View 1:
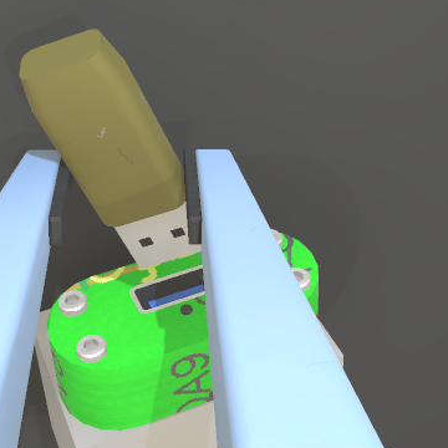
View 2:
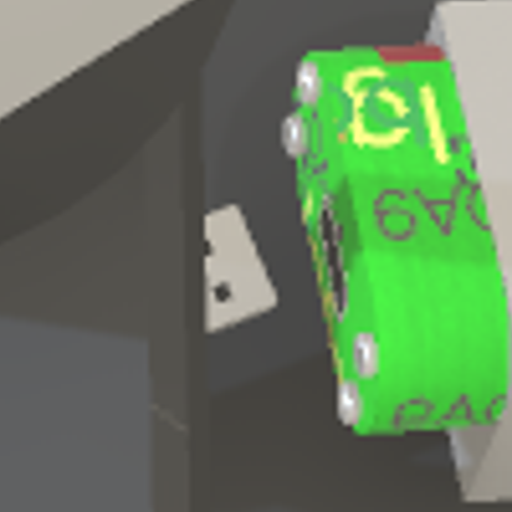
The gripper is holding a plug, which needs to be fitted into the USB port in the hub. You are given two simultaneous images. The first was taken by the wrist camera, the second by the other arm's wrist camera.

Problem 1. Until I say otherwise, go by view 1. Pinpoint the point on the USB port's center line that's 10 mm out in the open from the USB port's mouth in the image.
(170, 243)
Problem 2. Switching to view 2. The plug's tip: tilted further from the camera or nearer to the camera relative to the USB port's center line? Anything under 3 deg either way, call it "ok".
Further
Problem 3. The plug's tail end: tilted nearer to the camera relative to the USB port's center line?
Yes
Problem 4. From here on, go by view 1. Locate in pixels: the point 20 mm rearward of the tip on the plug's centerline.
(125, 165)
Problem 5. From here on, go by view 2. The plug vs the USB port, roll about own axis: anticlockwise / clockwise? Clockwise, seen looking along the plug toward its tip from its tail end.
Clockwise
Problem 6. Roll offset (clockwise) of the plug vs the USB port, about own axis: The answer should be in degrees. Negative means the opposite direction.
20
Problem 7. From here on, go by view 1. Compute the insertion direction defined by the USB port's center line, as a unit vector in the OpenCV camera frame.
[0.07, 0.84, 0.54]
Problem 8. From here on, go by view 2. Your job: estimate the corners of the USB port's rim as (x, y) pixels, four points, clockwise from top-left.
(327, 197), (347, 295), (339, 319), (320, 222)
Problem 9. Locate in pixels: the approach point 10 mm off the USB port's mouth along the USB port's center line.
(244, 265)
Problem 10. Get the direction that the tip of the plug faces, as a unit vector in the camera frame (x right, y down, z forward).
[0.91, -0.35, 0.21]
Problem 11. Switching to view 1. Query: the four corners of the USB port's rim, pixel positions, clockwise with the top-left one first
(133, 290), (204, 267), (216, 287), (143, 311)
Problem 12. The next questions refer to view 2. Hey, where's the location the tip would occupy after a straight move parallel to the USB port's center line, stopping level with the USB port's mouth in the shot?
(333, 251)
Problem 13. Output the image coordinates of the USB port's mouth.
(333, 258)
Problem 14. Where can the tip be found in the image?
(252, 257)
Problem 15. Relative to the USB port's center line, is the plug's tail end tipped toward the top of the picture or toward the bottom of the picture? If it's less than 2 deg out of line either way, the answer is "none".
Down
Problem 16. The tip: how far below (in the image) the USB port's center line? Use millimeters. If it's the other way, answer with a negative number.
-0.8
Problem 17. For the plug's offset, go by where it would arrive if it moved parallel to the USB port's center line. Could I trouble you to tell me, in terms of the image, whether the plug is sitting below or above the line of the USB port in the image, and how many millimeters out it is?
Above, 0.8 mm
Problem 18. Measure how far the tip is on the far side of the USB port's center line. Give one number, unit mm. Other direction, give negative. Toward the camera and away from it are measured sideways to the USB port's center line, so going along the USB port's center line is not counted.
-0.4
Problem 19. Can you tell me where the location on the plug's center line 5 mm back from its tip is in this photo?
(212, 272)
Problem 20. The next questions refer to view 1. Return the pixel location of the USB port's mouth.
(174, 288)
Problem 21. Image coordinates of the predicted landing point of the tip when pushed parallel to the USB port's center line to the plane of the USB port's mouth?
(179, 290)
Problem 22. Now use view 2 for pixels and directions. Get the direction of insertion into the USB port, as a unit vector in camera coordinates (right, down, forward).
[1.00, -0.08, 0.06]
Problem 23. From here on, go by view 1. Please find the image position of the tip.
(175, 249)
